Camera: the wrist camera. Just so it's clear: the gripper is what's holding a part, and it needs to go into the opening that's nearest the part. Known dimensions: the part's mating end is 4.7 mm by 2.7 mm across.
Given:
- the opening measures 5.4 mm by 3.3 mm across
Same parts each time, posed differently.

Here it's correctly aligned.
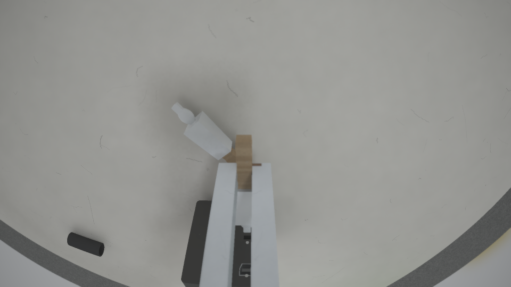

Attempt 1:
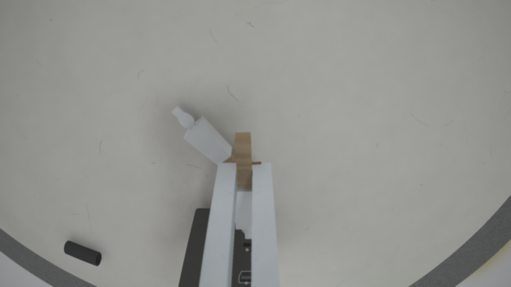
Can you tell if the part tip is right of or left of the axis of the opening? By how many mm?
1 mm right
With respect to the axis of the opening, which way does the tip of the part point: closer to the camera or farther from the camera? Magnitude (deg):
2° closer
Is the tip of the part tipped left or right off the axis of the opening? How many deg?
1° right
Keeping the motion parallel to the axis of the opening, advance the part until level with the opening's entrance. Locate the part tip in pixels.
(249, 244)
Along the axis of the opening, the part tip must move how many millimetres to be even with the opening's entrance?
9 mm
